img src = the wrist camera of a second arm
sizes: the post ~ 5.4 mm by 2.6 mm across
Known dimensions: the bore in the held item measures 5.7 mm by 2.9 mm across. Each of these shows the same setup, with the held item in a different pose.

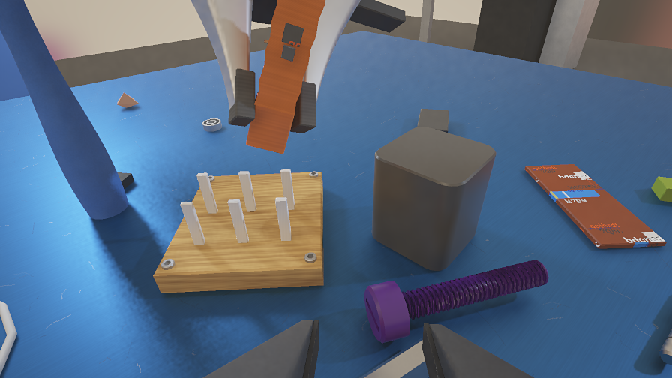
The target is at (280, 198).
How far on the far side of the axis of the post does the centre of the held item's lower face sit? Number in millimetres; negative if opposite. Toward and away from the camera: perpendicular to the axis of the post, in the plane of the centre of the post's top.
+3

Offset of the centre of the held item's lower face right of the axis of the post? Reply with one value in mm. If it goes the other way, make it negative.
-3

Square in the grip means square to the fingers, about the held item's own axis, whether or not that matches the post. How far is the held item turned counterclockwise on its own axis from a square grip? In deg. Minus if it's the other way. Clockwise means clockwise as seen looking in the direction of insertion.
-18

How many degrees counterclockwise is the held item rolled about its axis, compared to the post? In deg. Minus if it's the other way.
+3
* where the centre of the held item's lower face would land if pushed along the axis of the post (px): (274, 195)
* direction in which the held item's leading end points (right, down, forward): [-0.32, 0.80, 0.51]

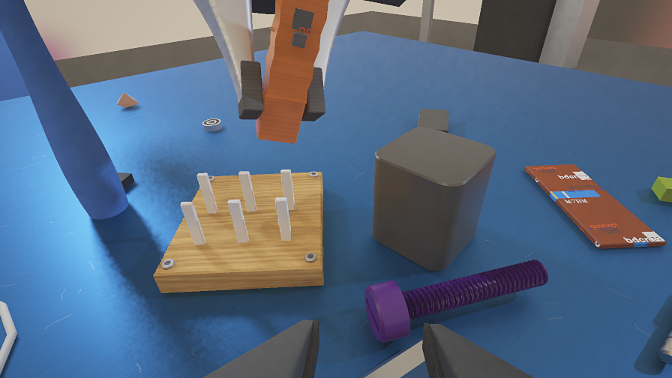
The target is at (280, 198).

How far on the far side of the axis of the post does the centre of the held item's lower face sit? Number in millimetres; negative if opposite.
+1

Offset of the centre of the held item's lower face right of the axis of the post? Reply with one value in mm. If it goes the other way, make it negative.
+2

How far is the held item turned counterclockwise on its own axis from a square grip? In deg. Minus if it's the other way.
-7

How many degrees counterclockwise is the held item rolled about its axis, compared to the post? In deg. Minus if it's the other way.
+12
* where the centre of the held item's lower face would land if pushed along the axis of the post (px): (284, 196)
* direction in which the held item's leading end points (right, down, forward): [-0.27, 0.80, 0.54]

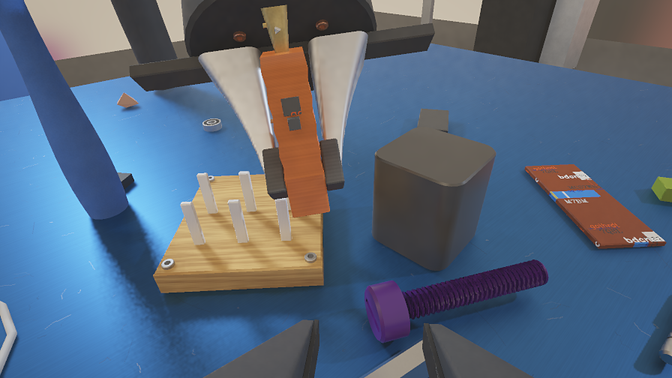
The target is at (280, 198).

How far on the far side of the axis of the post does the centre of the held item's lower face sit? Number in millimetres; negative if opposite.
-14

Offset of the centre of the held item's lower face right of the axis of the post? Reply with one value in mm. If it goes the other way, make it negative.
+13

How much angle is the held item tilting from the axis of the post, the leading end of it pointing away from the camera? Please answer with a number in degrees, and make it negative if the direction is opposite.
-6

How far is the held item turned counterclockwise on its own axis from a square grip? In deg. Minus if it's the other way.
0

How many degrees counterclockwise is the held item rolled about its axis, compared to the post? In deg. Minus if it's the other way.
+5
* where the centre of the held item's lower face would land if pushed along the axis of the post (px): (311, 213)
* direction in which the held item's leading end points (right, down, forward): [0.12, 0.87, 0.48]
